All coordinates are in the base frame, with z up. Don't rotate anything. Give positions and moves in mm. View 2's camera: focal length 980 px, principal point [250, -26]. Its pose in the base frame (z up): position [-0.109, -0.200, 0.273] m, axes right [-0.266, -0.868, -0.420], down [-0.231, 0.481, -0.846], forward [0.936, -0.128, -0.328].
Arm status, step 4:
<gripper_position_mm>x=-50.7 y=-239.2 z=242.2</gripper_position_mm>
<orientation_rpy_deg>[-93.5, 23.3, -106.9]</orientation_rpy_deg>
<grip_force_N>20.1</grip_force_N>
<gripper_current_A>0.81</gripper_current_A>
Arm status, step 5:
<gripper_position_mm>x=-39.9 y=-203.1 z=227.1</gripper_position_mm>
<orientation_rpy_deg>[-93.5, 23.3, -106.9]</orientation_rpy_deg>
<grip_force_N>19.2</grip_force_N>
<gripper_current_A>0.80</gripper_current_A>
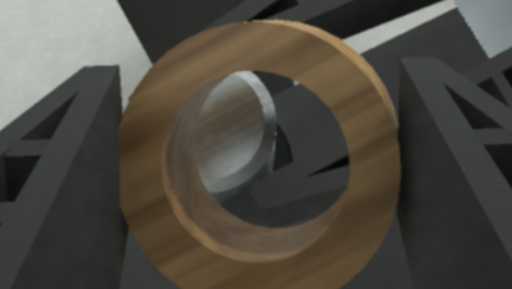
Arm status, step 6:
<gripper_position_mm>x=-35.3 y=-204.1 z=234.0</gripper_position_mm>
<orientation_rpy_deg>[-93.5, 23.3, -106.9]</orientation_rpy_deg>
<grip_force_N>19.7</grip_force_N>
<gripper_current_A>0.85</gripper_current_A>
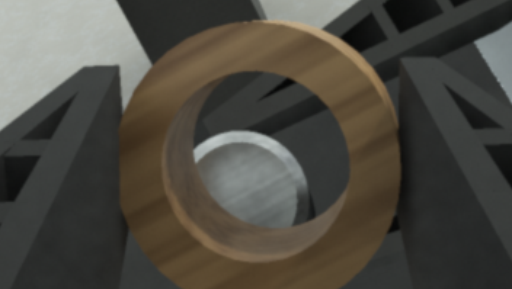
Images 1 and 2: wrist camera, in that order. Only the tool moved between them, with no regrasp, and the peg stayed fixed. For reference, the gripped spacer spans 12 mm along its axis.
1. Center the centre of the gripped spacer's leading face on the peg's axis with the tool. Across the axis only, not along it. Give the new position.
x=-36.4 y=-199.1 z=232.4
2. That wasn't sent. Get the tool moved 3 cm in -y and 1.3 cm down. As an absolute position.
x=-35.3 y=-234.1 z=221.0
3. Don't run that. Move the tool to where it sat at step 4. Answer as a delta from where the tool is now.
x=-15.4 y=-35.1 z=8.2
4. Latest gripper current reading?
0.85 A
